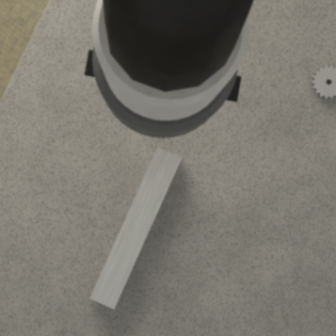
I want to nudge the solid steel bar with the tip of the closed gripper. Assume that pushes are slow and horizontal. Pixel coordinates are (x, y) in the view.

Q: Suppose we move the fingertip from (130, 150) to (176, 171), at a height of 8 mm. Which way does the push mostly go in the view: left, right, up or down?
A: right

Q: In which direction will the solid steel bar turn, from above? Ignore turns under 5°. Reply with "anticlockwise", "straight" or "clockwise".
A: clockwise
